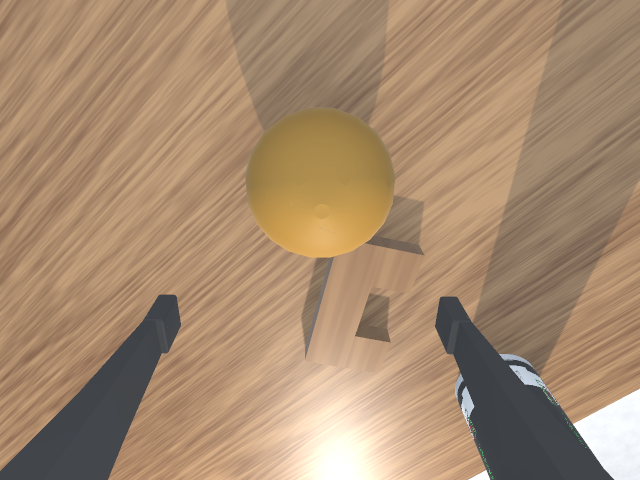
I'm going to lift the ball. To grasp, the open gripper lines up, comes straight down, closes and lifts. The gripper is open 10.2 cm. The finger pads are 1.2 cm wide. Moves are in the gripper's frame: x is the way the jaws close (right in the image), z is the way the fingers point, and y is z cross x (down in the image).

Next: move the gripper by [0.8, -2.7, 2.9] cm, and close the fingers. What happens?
It's held firmly, and lifts cleanly.

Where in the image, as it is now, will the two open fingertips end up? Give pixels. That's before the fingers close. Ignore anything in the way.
[209, 218] and [446, 221]

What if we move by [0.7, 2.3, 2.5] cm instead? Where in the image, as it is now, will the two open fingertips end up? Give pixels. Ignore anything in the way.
[216, 319] and [429, 320]

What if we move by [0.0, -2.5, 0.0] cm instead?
[170, 255] and [446, 257]

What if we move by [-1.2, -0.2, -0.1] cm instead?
[147, 307] and [407, 308]

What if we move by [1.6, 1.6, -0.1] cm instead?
[222, 344] and [469, 345]

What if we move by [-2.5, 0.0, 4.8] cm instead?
[156, 253] and [360, 255]

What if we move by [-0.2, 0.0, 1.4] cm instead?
[184, 291] and [423, 293]
